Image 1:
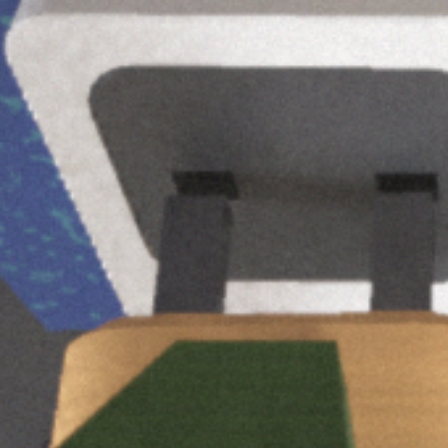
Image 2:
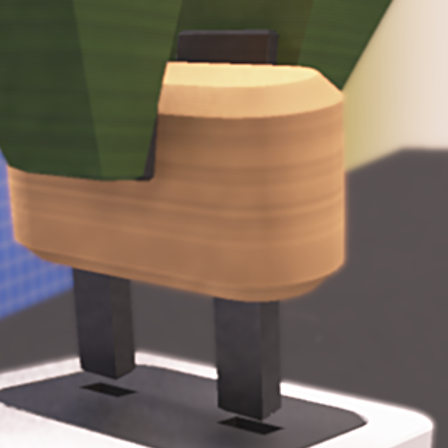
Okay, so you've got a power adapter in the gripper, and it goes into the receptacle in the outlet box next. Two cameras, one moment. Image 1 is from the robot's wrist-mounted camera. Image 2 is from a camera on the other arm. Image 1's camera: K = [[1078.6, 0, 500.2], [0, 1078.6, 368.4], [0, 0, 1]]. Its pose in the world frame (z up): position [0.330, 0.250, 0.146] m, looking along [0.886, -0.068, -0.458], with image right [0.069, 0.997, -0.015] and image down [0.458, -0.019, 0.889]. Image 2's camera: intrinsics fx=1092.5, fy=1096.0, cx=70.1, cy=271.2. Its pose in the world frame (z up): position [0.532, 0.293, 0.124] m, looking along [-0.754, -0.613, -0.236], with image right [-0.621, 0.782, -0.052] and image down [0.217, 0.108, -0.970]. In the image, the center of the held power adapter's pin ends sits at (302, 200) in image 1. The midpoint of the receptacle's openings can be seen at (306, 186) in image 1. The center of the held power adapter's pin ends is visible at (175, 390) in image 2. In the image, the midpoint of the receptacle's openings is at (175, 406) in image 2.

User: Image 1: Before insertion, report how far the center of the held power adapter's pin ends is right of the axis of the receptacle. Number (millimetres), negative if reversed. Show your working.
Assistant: Leading end at (302, 200), receptacle at (306, 186)
Gap along the axis ≈ 2.0 mm
Pushed straight in, it lands at (304, 186)
Its miss has a component of 1.7 px left
Scale that way ≈ 9.36 px/mm
Offset = 1.7 / 9.36 = 0.2 mm
So: -0.2
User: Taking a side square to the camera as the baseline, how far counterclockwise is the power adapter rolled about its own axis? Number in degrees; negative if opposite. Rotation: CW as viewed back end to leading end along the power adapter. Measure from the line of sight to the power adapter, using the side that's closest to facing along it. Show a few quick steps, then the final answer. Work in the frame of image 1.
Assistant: Across its leading end, its midline runs from (171, 202) to (433, 198)
Square to the camera, that would run from (166, 188) to (432, 212)
So it's rolled about 11° counterclockwise
So: 11
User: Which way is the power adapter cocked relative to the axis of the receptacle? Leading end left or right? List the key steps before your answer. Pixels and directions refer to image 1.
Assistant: Leading end at (302, 200)
10 mm back along its center line: (297, 282)
If it were straight, that would be at (290, 271)
The difference has a component of 8.2 px right
At about 9.85 px/mm, that's 8.2 / 9.85 = 0.8 mm
Its back end leans asin(0.8 / 10) = 5° that way, so its leading end points left
So: left
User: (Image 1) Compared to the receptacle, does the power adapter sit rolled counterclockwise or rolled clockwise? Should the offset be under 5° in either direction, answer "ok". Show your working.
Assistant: Across its leading end, its midline runs from (171, 202) to (433, 198)
Matched to the receptacle, that would run from (171, 202) to (433, 198)
So it's rolled about 0°
So: ok
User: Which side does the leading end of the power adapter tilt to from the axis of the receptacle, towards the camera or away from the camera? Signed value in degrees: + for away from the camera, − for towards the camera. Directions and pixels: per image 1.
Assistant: -11
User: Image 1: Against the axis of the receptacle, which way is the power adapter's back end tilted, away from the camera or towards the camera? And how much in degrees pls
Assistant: away, 11°
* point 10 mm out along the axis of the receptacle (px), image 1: (295, 256)
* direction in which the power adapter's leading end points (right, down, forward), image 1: [-0.02, -0.92, 0.39]
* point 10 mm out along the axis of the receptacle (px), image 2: (179, 327)
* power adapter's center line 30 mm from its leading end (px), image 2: (162, 154)
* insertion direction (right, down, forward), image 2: [-0.04, 0.99, 0.14]
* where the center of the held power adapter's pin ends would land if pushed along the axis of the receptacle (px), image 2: (174, 406)
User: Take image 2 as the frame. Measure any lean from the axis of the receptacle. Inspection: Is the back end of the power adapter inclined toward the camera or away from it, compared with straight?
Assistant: The back end is inclined 11° toward the camera.
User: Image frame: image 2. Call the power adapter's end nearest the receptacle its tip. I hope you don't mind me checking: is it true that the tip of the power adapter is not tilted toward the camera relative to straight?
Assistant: Yes
